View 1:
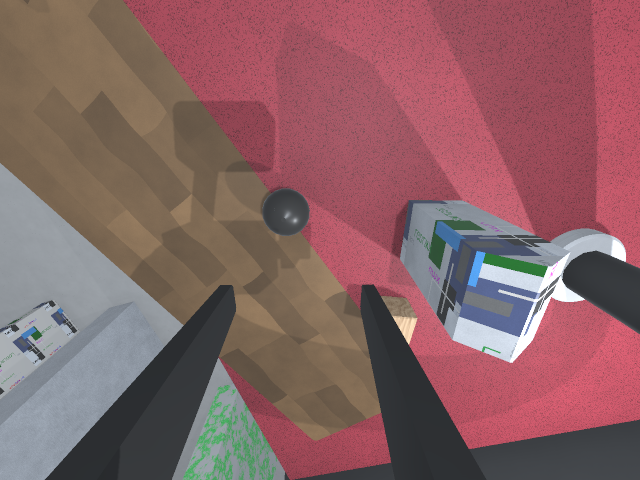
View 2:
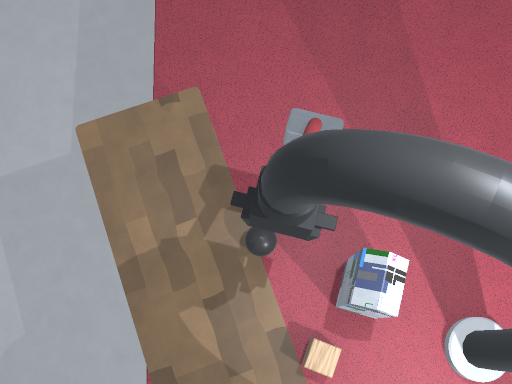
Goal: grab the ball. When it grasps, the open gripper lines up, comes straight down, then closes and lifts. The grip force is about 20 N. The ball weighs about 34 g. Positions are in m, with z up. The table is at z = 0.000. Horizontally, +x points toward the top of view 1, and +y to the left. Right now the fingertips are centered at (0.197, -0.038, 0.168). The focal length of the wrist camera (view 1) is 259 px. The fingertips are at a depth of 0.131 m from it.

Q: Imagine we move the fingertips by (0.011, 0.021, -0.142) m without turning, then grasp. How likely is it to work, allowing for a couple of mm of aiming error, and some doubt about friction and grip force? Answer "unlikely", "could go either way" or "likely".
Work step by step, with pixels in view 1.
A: Open fingertips: (254, 203) and (318, 203)
Their height above the table: 0.026 m
Way in: clear.
The fingers overlap it by 0.022 m from their tips.
Width at the pads: 0.046 m
Once gripped, the pads press on it about 15° from head-on.
Weight: about 34 g
Center of mass: (286, 212), 0.010 m horizontally from the middle of where it's gripped
The pads can hold that.
Answer: likely
